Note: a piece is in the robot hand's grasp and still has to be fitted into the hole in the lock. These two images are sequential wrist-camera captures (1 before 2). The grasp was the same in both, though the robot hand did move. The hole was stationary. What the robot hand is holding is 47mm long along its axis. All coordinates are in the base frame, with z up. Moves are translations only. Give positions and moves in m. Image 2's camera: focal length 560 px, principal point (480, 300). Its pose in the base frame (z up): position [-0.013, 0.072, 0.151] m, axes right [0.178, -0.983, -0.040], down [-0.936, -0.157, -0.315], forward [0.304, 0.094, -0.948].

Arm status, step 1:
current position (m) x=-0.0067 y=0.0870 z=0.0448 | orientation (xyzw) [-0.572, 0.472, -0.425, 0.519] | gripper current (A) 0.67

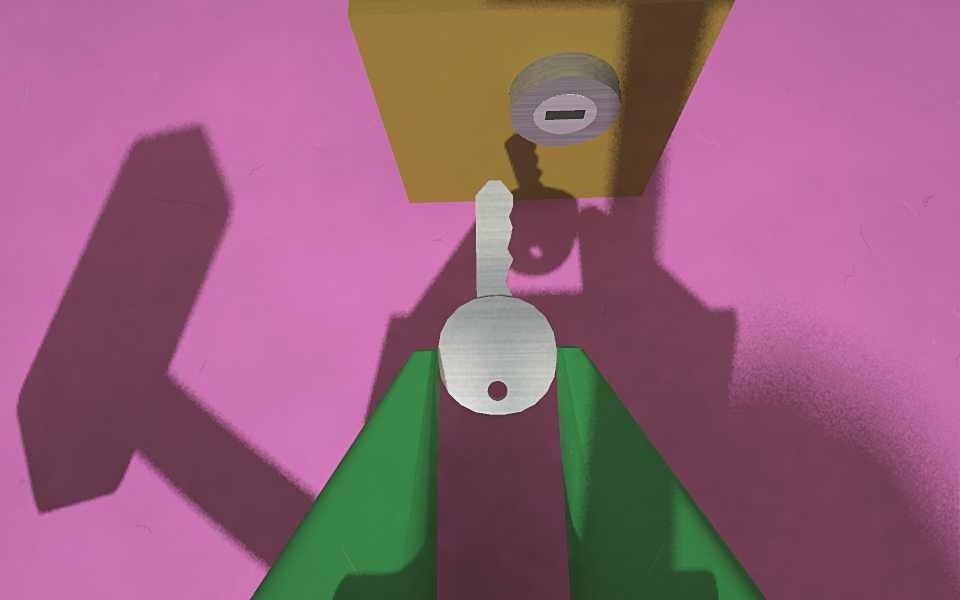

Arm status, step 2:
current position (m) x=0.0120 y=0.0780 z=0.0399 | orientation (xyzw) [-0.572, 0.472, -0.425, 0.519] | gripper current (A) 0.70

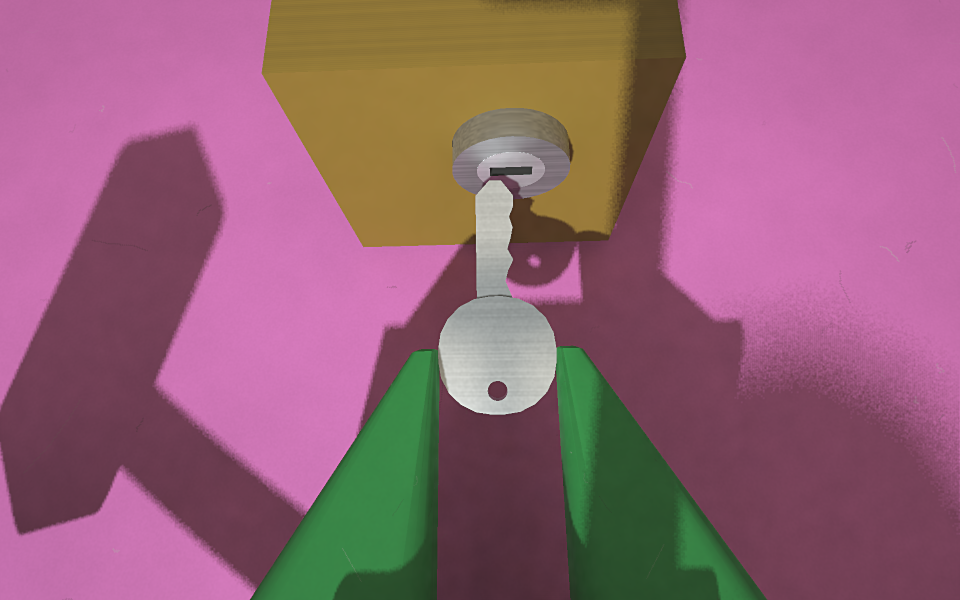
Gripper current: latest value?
0.70 A
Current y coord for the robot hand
0.0780 m
